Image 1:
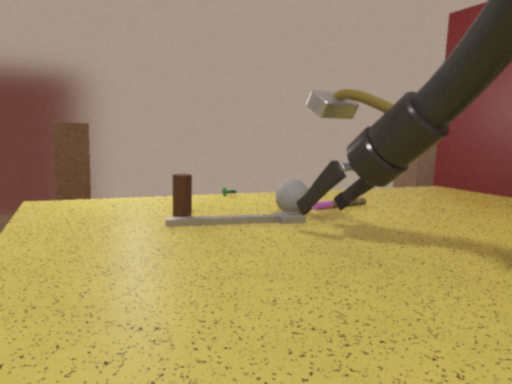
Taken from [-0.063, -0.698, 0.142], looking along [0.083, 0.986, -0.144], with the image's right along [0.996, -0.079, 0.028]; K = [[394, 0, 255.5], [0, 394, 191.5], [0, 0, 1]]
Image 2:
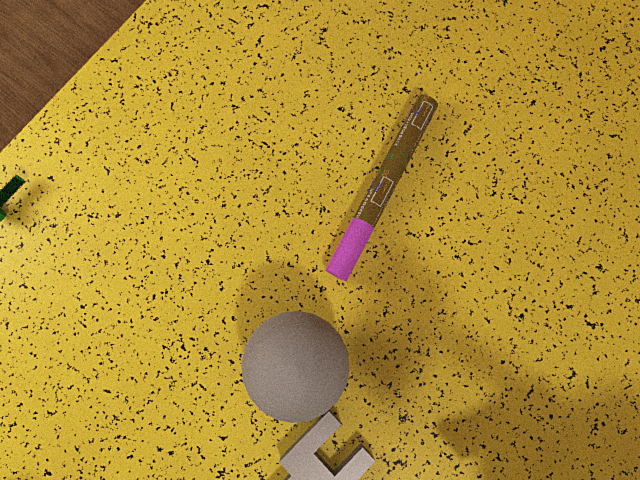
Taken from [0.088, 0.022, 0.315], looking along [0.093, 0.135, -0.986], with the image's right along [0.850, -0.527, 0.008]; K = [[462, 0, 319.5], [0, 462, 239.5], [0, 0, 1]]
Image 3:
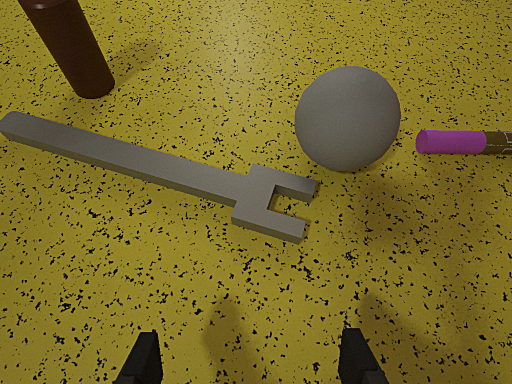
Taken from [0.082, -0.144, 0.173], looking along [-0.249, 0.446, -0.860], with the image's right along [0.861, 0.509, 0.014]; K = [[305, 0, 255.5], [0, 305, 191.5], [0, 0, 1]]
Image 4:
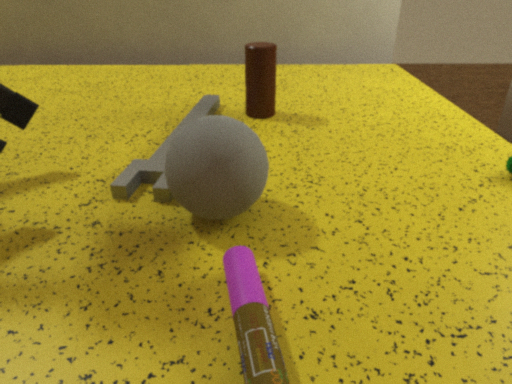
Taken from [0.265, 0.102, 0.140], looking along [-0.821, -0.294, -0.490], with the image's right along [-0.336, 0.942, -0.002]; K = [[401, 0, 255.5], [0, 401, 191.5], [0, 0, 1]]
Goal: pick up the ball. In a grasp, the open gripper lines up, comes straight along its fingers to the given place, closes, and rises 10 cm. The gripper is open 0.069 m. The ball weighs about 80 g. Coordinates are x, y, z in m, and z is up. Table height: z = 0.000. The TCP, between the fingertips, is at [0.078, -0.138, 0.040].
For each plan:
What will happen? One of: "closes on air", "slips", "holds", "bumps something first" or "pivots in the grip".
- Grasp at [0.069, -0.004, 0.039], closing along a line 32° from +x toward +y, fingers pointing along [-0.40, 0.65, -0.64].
holds
